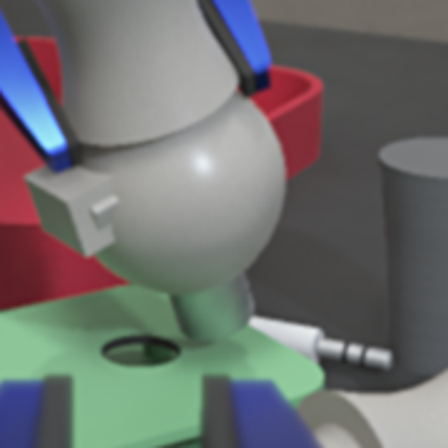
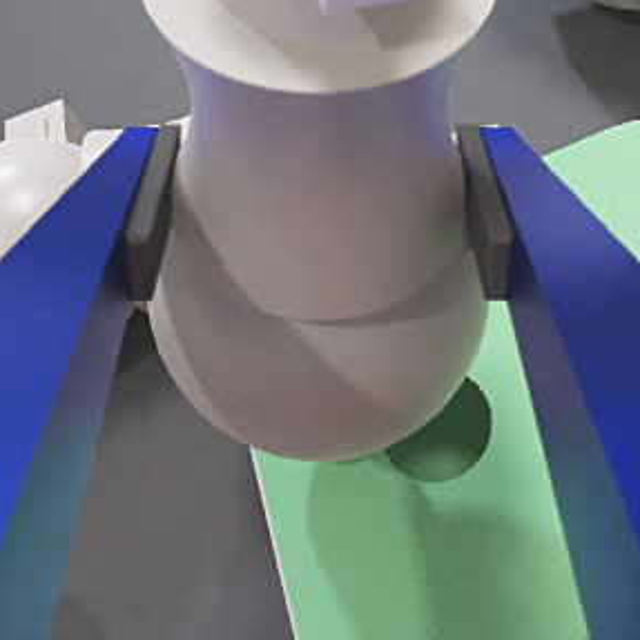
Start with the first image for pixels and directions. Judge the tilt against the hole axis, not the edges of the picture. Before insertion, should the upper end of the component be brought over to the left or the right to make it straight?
right

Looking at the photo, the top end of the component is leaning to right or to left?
left

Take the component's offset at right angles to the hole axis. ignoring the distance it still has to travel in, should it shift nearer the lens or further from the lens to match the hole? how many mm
nearer the lens, 2.2 mm

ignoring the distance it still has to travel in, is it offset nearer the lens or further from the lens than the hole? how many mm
further from the lens, 2.2 mm

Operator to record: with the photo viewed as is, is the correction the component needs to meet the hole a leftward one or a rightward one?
Leftward

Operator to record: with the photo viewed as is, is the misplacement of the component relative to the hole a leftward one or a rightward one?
Rightward

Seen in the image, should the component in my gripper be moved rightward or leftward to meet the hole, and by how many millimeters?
Leftward, 11.9 mm

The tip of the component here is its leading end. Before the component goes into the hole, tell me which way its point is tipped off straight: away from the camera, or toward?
Away

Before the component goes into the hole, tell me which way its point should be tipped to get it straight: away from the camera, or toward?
Toward
